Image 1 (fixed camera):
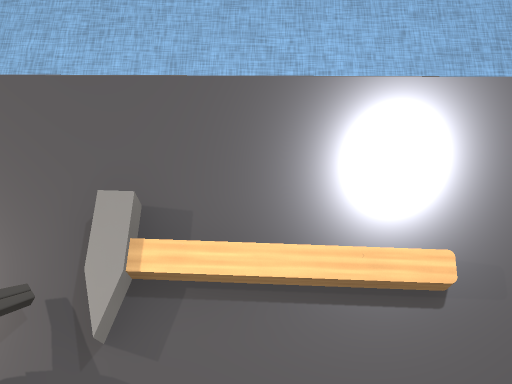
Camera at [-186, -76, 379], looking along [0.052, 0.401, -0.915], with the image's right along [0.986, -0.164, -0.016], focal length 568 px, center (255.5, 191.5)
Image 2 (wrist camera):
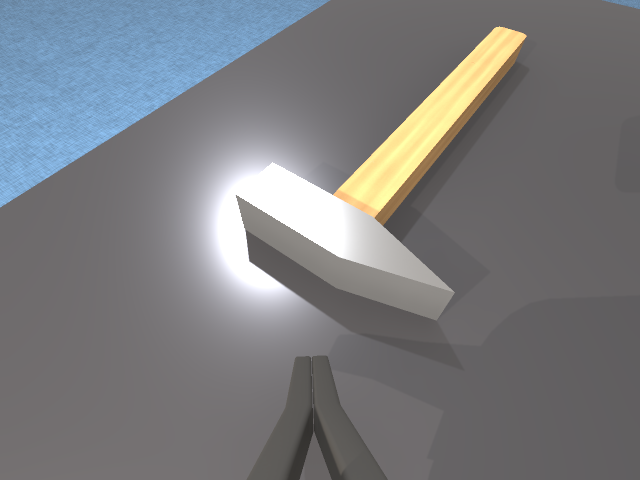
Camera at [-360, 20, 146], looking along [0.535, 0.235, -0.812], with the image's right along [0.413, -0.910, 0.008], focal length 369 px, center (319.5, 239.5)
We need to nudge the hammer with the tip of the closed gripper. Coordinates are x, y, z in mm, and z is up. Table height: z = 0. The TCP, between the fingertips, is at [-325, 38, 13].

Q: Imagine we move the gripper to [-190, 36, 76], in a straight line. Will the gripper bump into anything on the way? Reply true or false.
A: false

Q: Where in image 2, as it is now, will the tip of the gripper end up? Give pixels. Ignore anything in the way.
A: [453, 20]

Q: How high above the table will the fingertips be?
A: 76 mm

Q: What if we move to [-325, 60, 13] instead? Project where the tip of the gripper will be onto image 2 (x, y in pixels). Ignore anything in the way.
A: [255, 342]

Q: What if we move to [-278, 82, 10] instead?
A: [268, 236]

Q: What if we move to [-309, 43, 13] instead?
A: [317, 326]
